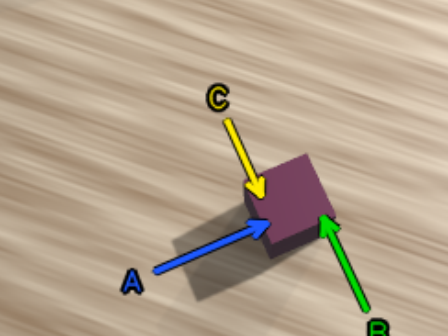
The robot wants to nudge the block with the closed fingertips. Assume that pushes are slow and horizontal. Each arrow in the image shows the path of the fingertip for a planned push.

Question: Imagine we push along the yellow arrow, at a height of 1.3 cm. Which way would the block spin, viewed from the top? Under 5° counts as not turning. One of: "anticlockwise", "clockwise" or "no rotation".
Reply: anticlockwise
